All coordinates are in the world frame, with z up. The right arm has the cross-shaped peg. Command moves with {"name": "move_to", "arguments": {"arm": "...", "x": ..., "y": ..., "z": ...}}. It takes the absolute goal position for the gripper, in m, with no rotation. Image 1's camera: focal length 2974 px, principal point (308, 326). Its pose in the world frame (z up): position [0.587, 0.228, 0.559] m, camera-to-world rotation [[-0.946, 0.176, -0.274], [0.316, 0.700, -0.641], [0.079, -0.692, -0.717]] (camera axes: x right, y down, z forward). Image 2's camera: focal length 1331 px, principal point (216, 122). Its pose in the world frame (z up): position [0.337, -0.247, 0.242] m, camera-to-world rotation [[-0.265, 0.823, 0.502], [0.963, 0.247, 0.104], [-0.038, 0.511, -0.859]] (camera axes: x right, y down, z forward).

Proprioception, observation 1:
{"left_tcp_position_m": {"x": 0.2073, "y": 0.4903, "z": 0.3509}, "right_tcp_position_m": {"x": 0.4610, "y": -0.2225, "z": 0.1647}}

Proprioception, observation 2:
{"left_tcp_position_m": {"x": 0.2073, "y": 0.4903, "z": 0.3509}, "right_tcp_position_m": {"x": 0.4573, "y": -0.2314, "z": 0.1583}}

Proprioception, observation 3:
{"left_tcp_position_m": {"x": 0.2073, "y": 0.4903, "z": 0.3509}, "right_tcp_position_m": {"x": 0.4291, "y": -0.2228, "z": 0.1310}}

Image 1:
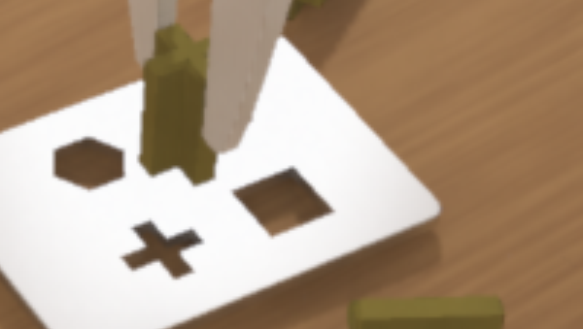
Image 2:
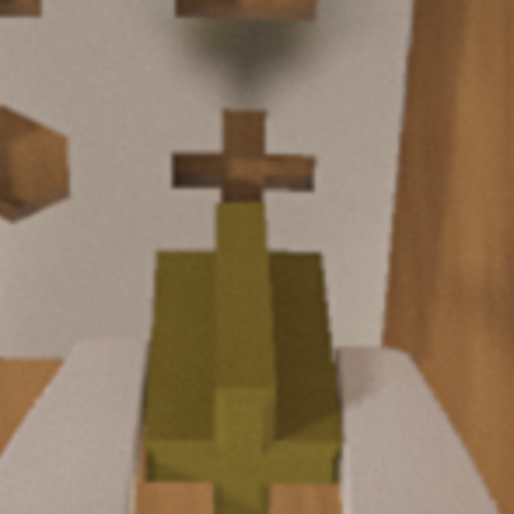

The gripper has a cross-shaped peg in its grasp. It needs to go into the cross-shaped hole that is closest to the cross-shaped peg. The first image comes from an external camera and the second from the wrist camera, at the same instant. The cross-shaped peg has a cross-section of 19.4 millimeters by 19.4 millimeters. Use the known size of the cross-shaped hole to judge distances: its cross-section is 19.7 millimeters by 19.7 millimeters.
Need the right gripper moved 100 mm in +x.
{"name": "move_to", "arguments": {"arm": "right", "x": 0.5291, "y": -0.2228, "z": 0.1310}}
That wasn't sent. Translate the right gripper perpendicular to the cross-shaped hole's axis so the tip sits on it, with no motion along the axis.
{"name": "move_to", "arguments": {"arm": "right", "x": 0.4326, "y": -0.2218, "z": 0.1310}}
